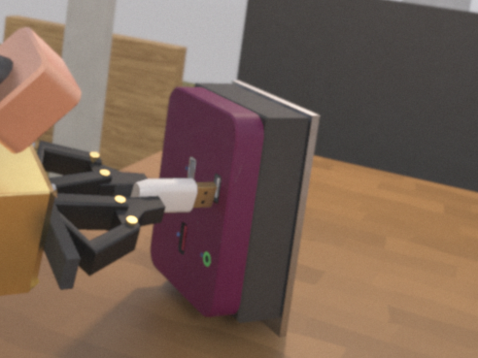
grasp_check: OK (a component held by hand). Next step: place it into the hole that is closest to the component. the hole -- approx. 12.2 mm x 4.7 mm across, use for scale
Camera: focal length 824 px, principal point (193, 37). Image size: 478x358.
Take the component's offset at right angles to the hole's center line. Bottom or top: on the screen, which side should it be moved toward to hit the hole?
top
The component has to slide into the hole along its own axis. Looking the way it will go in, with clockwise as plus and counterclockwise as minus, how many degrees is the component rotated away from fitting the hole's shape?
+16°
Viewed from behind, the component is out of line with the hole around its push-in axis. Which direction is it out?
Clockwise
